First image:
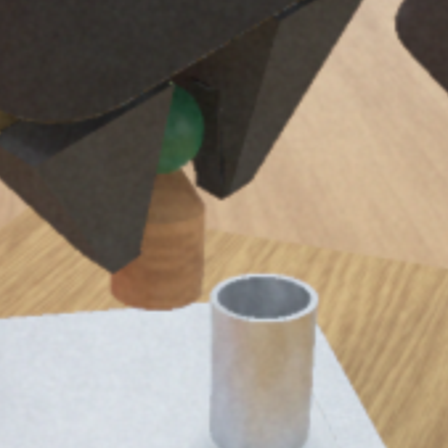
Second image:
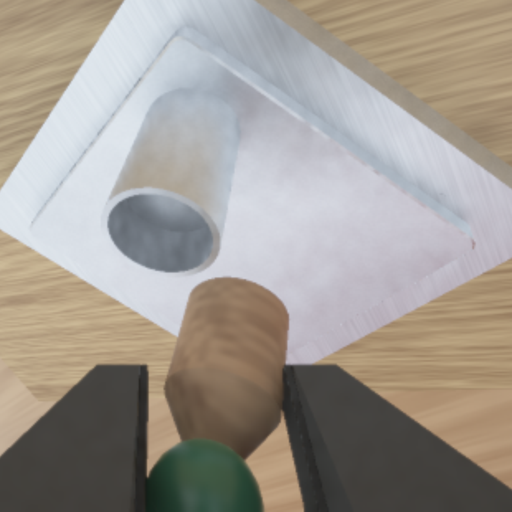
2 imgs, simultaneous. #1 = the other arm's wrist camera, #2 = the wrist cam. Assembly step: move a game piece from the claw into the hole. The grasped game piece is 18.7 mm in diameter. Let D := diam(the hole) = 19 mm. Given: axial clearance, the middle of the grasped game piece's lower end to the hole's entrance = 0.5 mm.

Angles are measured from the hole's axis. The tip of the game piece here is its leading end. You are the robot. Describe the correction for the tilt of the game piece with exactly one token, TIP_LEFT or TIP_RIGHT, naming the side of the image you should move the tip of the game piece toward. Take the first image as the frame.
TIP_RIGHT
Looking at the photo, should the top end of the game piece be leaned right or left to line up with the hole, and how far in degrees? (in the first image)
Left, 2°
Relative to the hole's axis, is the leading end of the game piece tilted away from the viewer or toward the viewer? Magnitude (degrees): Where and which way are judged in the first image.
toward, 1°
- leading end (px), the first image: [156, 291]
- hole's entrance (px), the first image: [264, 297]
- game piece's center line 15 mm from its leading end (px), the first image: [157, 220]
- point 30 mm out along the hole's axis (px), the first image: [269, 150]
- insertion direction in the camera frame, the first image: [-0.01, 0.80, 0.60]
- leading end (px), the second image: [237, 310]
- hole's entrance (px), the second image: [159, 235]
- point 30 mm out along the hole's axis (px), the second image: [107, 401]
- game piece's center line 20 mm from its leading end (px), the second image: [218, 416]
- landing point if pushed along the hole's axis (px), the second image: [237, 308]
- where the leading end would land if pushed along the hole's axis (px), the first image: [156, 293]
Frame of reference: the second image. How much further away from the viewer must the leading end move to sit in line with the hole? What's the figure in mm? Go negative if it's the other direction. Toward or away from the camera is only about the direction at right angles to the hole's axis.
-14
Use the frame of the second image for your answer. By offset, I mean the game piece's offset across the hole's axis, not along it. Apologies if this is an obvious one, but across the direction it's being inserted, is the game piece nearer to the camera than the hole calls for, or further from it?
further
